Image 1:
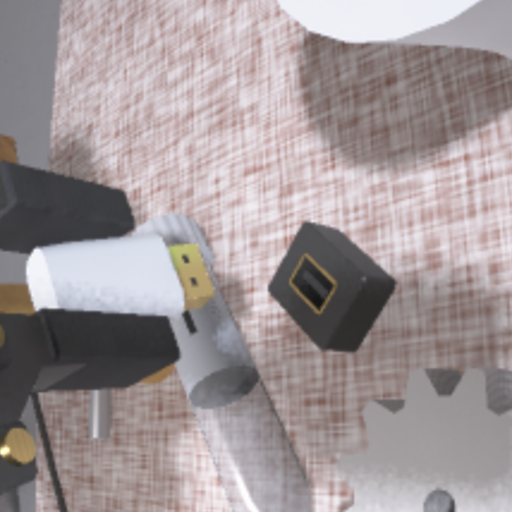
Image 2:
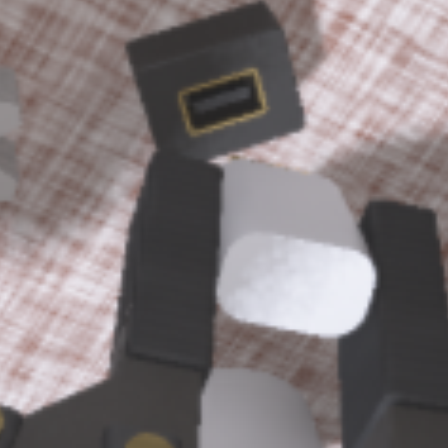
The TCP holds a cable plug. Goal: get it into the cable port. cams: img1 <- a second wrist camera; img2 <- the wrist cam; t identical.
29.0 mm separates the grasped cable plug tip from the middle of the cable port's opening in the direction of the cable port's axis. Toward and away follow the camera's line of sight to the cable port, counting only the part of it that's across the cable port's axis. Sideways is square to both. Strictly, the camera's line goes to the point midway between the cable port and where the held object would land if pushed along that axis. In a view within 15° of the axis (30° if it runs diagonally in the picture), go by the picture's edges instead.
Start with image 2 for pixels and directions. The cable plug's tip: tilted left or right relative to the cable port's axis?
right
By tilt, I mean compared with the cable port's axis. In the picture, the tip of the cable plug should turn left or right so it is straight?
left
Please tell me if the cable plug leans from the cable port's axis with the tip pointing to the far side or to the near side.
far side
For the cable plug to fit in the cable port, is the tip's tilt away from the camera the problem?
Yes
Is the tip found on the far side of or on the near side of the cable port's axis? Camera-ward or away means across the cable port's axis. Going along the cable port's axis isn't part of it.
near side
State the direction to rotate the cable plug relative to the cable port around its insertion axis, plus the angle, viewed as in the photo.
counterclockwise, 30°
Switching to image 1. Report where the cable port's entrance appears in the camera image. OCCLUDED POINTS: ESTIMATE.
[312, 283]
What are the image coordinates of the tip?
[199, 275]
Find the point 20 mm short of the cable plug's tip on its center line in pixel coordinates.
[105, 288]
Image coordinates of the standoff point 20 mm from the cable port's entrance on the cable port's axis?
[241, 270]
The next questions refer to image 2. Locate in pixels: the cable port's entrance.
[223, 102]
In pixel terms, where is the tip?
[265, 185]
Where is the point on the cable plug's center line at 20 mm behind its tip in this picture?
[283, 243]
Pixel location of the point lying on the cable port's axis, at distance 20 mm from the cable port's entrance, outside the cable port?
[252, 168]
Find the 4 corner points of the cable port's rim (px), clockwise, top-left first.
[181, 94], [253, 71], [263, 109], [192, 132]
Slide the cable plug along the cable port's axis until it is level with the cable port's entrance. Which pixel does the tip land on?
[219, 86]
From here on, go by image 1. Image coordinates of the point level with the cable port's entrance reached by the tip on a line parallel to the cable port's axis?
[306, 293]
